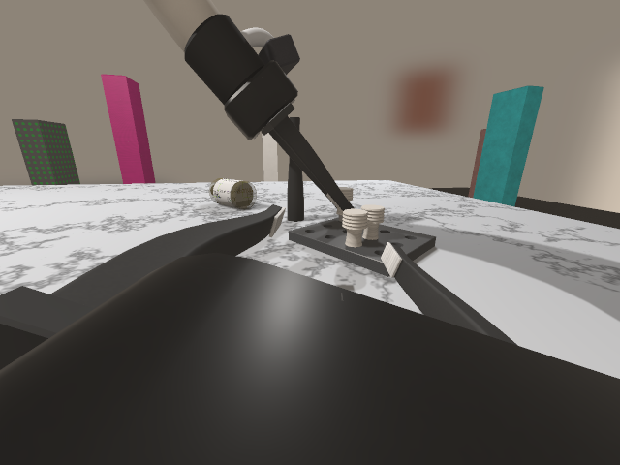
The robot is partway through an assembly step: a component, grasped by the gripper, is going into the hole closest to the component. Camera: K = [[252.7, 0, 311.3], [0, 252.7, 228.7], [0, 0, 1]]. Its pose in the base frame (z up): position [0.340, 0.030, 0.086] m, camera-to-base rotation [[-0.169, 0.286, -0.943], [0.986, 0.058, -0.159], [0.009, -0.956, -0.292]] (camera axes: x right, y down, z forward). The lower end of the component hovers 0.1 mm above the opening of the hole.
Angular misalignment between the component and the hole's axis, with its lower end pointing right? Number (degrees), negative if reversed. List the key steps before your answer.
Lower end at (342, 220)
30 mm back along its center line: (343, 194)
If it were straight, that would be at (343, 194)
The difference has a component of 0.0 px right
At about 0.9 px/mm, that's 0.0 / 0.9 = 0.0 mm
Its tail end leans asin(0.0 / 30) = 0° that way
Answer: 0
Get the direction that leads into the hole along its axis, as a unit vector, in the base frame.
[0.00, 0.00, -1.00]
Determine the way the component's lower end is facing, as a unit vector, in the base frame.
[0.00, 0.00, -1.00]
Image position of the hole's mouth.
(343, 221)
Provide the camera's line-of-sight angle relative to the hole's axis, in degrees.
75°
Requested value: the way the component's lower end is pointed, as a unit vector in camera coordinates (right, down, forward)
[-0.01, 0.96, 0.29]
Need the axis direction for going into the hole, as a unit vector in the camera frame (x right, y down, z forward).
[-0.01, 0.96, 0.29]
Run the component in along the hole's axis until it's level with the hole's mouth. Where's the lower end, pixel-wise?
(342, 220)
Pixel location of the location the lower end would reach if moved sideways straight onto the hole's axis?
(343, 221)
